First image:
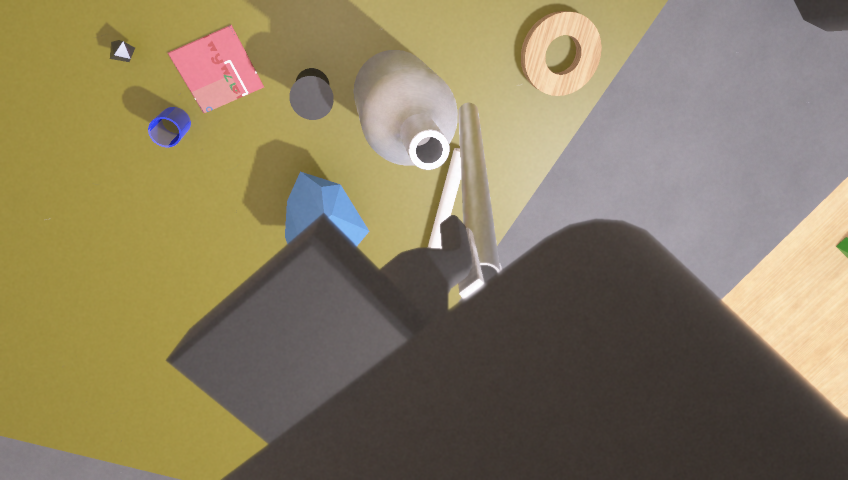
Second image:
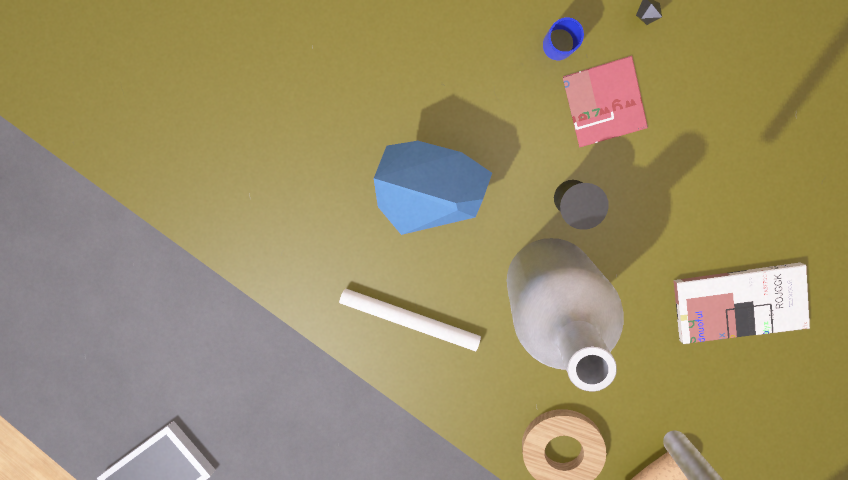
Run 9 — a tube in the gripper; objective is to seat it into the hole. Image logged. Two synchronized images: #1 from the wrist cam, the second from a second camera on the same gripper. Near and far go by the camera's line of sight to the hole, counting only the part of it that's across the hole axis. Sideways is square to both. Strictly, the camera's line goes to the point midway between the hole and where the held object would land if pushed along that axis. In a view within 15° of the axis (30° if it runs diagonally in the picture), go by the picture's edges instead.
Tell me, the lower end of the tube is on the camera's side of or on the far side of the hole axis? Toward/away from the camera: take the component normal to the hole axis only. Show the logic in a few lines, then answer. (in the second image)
The second image: tip at (675, 442), hole at (592, 369)
The first image: tip at (468, 112), hole at (429, 150)
Let g be the gap along the axis, d the offset away from the second image's camera, and s the offset to the right in the second image
s ≈ 13.9 mm
In the second image it looks 32.5 mm out along the axis: 0.45 g + 0.89 d - 0.06 s = 32.5
In the first image it looks 21.1 mm across the axis (right is positive): 1.0 d - 0.09 s = 21.1
Solving: g = 29.9 mm, d = 22.4 mm
Answer: far side

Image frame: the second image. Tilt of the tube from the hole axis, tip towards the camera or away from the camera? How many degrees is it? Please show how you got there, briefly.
Tip at (675, 442)
20 mm back along its center line: (692, 464)
If it were straight, that would be at (697, 477)
The difference has a component of 13.4 px towards the camera
At about 2.93 px/mm, that's 13.4 / 2.93 = 4.6 mm
Its rear end leans asin(4.6 / 20) = 13° that way, so its tip points away from the camera
Answer: away, 13 degrees
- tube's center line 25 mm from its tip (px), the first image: (470, 135)
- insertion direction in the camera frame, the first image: [-0.17, -0.44, 0.88]
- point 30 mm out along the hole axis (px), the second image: (609, 406)
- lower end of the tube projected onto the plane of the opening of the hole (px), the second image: (649, 400)
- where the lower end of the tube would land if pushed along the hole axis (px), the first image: (452, 96)
